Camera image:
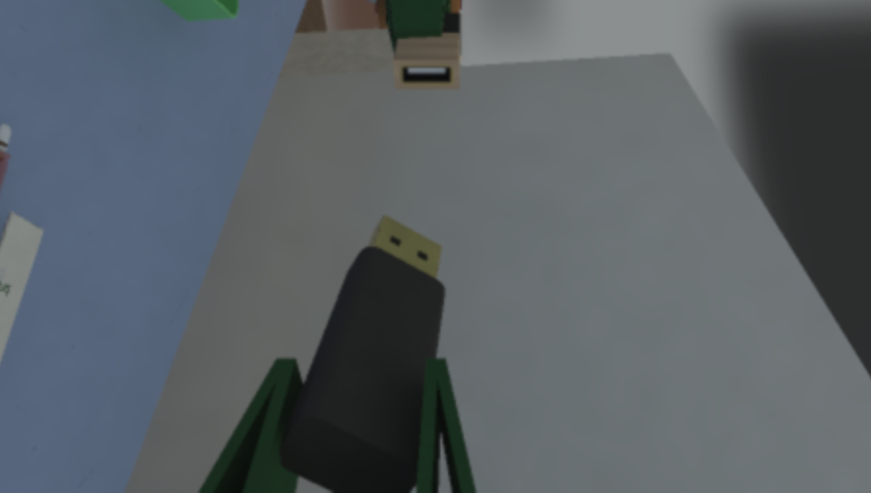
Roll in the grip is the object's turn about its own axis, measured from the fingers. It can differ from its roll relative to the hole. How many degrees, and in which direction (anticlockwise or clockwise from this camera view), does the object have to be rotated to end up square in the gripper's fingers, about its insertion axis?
31°, anticlockwise
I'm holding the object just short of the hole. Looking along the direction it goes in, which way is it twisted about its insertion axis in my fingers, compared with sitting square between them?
Clockwise
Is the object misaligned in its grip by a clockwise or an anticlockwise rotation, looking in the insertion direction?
Clockwise
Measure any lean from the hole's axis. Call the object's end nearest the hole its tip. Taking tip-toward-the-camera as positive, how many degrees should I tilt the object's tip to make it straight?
18 degrees
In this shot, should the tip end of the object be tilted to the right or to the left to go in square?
It should be tilted to the left.
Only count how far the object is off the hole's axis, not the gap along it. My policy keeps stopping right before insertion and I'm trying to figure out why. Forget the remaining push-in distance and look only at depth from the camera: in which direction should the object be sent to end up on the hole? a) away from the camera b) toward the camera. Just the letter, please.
a
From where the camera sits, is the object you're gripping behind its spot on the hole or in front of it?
In front
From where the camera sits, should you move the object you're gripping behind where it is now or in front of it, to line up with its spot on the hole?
Behind
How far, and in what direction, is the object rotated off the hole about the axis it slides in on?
30 degrees clockwise
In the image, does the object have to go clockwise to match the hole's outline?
No.
